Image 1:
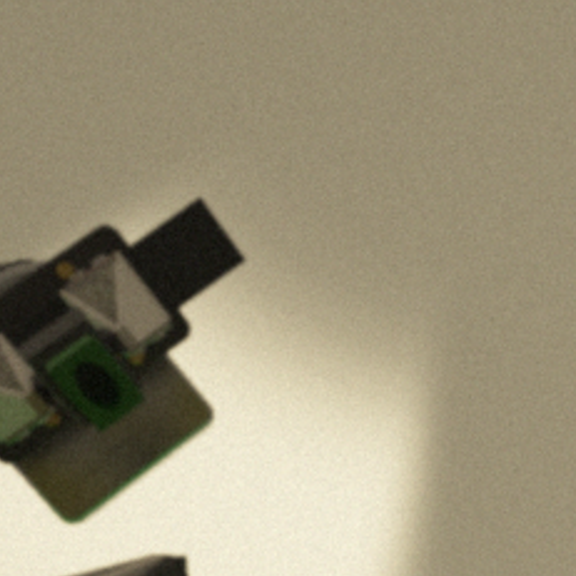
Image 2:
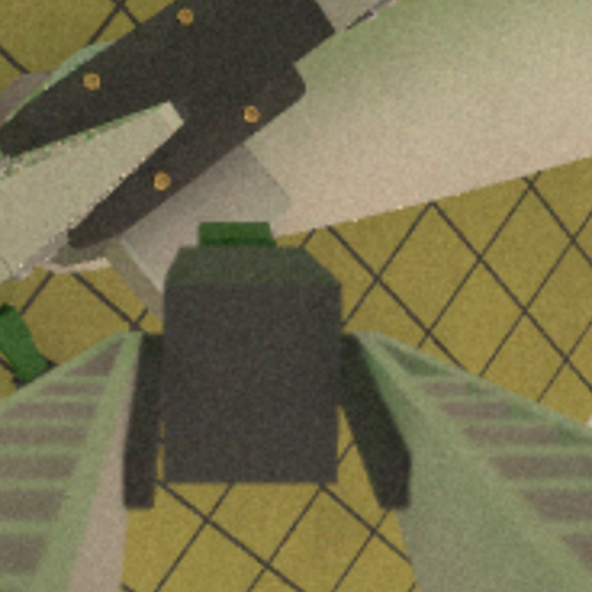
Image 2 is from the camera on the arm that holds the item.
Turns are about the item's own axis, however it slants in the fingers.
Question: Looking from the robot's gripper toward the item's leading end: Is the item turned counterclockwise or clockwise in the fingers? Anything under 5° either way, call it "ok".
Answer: ok

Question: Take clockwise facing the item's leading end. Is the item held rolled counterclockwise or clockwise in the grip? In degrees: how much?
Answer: 0°
